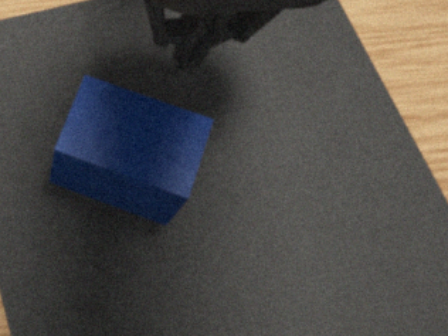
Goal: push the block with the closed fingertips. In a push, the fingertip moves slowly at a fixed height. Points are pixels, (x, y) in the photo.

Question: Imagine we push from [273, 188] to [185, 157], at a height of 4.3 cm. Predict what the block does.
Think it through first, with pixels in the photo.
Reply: In the photo, it goes mostly left.
The center of mass is at [126, 152]. Projected to the push's height, it's at [132, 139].
The push's line passes through the center of mass.
Pushing left, through the center of mass, slides it with almost no turn.
Answer: It slides along with almost no turn.
